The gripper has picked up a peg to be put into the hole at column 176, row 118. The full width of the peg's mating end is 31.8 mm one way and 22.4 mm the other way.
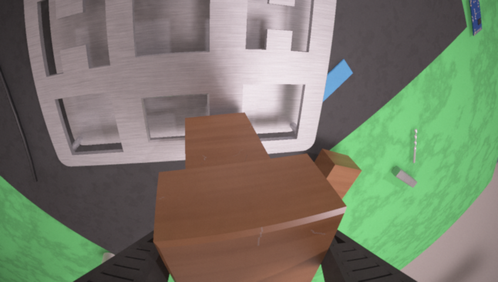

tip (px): (216, 133)
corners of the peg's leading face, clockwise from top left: (185, 118), (244, 112), (244, 147), (189, 153)
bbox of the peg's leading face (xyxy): [185, 112, 244, 153]
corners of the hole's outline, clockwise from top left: (142, 99), (207, 95), (208, 137), (149, 140)
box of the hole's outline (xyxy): [142, 95, 208, 140]
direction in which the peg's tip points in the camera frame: [-0.24, -0.50, 0.83]
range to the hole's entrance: 13.0 cm
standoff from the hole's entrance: 6.2 mm
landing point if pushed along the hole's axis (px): (215, 128)

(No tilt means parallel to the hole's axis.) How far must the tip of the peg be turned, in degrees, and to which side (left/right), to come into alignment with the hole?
2 degrees, right

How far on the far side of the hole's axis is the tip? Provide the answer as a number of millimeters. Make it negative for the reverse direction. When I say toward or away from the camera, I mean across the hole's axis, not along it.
6.2

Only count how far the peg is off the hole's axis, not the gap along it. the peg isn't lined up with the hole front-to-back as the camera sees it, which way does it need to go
forward, toward the camera

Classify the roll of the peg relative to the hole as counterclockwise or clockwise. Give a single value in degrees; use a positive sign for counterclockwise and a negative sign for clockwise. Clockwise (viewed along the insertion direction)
2

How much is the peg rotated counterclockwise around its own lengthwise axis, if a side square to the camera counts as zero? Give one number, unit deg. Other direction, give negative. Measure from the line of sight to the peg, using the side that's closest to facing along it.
-9

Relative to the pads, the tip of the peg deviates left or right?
left
